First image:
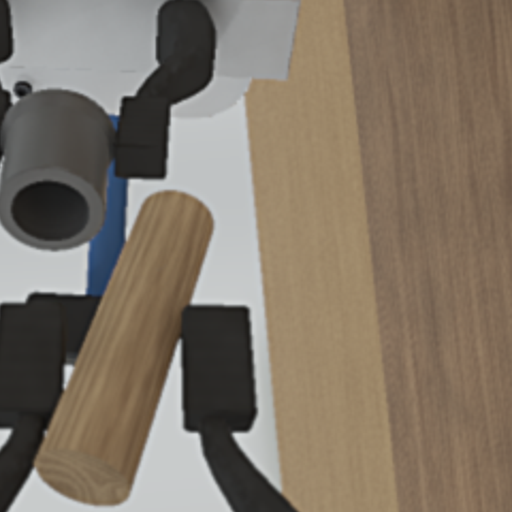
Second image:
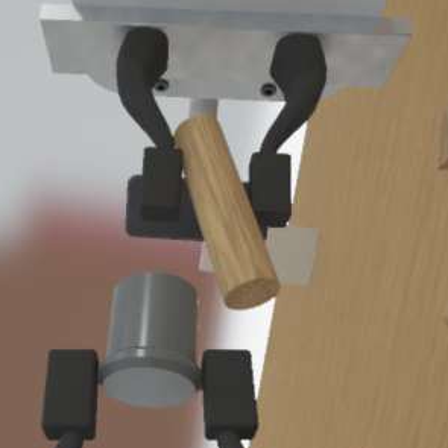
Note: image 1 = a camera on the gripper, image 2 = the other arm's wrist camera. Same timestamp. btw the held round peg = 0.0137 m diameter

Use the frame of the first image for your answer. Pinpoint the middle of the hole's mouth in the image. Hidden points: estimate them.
x=50, y=211
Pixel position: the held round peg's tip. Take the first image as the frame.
x=176, y=220
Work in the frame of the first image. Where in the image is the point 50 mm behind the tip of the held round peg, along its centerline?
x=90, y=455
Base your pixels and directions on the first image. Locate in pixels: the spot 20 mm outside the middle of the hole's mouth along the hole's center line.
x=41, y=291
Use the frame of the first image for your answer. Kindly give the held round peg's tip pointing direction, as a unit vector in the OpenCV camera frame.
[0.28, -0.70, 0.66]
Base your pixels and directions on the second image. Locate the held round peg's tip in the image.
x=252, y=294
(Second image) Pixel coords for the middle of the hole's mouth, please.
x=156, y=296
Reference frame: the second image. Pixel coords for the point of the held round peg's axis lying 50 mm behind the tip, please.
x=200, y=144
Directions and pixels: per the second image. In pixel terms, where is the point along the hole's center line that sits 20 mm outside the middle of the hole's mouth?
x=161, y=230
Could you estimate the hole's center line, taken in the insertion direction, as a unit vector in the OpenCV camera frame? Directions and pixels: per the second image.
[-0.07, 0.85, -0.52]
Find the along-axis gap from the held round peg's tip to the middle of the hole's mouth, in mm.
2.0 mm
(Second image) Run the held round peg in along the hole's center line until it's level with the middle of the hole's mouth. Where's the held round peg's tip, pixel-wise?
x=252, y=301
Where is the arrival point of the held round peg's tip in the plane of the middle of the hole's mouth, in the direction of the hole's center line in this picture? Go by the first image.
x=176, y=212
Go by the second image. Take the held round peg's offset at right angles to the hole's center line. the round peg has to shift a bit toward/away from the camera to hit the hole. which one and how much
toward, 1.6 mm
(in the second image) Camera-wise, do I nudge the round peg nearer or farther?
nearer
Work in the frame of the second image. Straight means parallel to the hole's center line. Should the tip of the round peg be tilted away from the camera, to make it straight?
No
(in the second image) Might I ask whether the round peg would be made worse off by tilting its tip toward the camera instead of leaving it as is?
No
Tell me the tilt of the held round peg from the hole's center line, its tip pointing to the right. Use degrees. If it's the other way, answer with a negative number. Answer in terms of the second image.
15
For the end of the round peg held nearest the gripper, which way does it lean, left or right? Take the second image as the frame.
left
